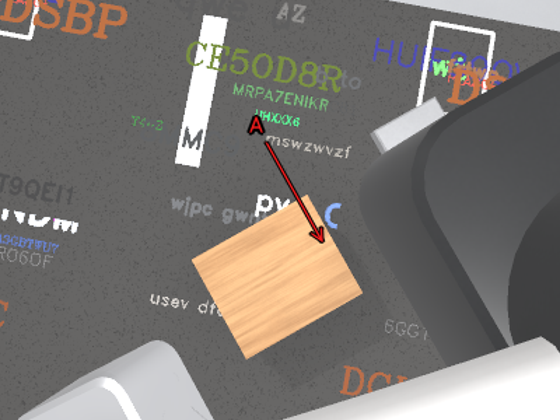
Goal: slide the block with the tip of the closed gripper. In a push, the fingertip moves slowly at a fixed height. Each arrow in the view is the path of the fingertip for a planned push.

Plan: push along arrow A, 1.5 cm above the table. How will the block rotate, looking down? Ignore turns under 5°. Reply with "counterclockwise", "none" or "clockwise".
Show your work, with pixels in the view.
The push goes from [266, 142] to [321, 240].
In the view, it goes mostly down.
The center of mass is at [276, 273].
The push's line passes right of the center of mass.
Pushing down, right of the center of mass, turns it clockwise.
Answer: clockwise
